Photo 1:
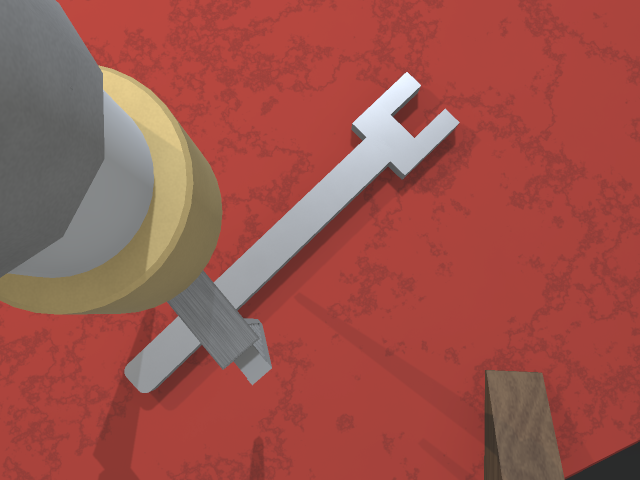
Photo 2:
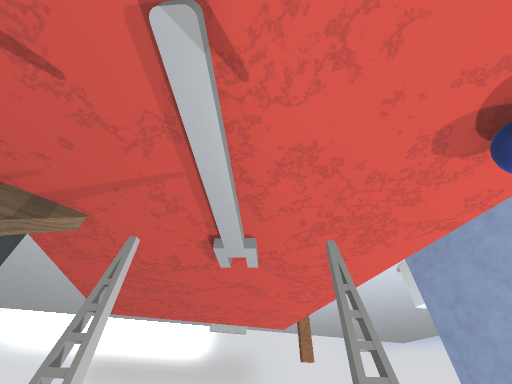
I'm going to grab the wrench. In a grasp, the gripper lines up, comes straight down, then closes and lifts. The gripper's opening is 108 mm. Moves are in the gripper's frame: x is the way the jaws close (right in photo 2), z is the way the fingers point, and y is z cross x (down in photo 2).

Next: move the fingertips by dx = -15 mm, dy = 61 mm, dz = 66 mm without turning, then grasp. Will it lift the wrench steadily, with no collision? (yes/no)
no

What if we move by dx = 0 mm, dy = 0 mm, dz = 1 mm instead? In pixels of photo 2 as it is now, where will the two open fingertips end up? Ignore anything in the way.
(139, 237) and (326, 241)

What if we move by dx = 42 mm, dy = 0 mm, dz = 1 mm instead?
(211, 238) and (400, 242)
